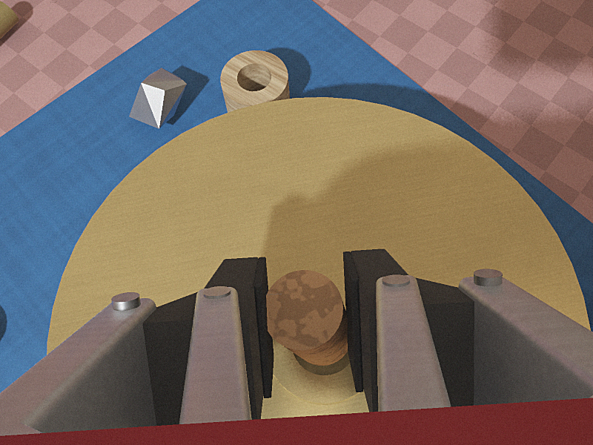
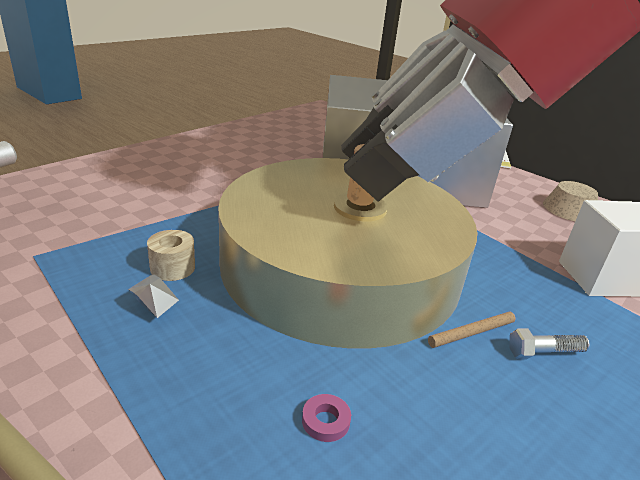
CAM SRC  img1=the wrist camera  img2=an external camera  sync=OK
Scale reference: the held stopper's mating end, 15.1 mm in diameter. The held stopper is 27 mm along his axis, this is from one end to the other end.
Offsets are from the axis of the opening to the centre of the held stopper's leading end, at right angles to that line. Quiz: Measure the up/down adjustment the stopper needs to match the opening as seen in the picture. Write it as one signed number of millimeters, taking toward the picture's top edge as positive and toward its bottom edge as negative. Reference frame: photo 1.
-0.8 mm
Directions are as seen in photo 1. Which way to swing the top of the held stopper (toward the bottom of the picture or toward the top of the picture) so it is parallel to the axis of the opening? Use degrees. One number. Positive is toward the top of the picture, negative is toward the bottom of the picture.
3
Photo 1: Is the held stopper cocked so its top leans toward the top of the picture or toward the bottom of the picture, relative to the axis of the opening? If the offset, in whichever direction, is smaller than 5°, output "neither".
neither
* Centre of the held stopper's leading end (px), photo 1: [322, 335]
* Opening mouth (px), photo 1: [323, 342]
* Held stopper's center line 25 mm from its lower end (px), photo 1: [304, 311]
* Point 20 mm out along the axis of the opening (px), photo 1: [324, 320]
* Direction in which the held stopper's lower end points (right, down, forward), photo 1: [0.18, 0.36, 0.92]
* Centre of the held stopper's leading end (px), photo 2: [360, 197]
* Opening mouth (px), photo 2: [360, 203]
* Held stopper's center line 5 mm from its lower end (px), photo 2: [362, 189]
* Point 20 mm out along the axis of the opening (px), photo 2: [366, 169]
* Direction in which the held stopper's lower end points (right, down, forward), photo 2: [-0.13, 0.75, 0.64]
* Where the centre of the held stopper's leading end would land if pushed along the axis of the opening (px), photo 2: [359, 204]
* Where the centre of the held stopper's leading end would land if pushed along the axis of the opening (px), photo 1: [322, 339]
